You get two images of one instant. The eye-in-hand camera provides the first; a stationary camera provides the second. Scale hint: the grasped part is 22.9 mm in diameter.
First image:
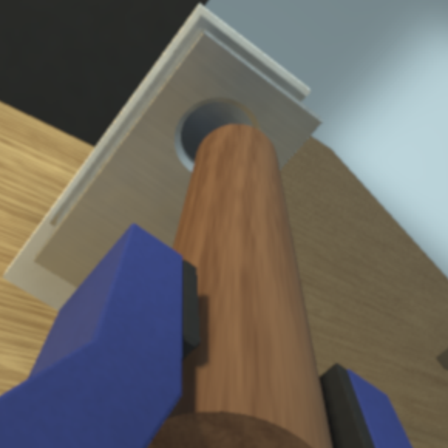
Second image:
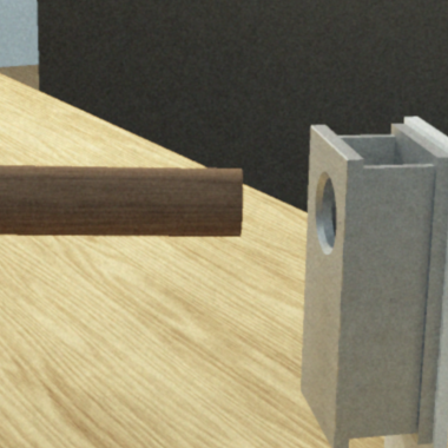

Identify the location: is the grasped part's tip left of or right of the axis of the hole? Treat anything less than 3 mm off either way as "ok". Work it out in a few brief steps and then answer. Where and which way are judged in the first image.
Leading end at (236, 163), hole at (217, 139)
Gap along the axis ≈ 29.8 mm
Pushed straight in, it lands at (228, 129)
Its miss has a component of 13.0 px right
Scale that way ≈ 3.08 px/mm
Offset = 13.0 / 3.08 = 4.2 mm
=> right
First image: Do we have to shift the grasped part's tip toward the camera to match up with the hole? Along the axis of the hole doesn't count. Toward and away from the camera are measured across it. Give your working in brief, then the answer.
The first image: leading end at (236, 163), hole at (217, 139)
The second image: leading end at (240, 202), hole at (325, 213)
Let g be the gap along the axis, d the offset away from the first image's camera, and s the offset to the right in the first image
s ≈ 4.2 mm
In the first image it looks 7.5 mm out along the axis: 0.34 g + 0.94 d - 0.03 s = 7.5
In the second image it looks 28.2 mm out along the axis: 0.97 g - 0.13 d - 0.22 s = 28.2
Solving: g = 29.7 mm, d = -2.6 mm
=> no
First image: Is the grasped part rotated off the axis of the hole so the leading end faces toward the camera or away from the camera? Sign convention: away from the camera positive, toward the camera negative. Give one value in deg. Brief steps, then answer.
Leading end at (236, 163)
50 mm back along its center line: (233, 237)
If it were straight, that would be at (255, 256)
The difference has a component of 21.1 px toward the camera
At about 4.25 px/mm, that's 21.1 / 4.25 = 5.0 mm
Its tail end leans asin(5.0 / 50) = 6° that way, so its leading end points away from the camera
=> 6
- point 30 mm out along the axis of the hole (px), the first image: (222, 175)
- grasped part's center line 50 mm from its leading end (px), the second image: (88, 201)
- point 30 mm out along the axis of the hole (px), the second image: (239, 216)
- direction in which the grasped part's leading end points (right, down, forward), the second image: [0.99, 0.01, 0.15]
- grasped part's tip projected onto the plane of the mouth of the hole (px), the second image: (326, 199)
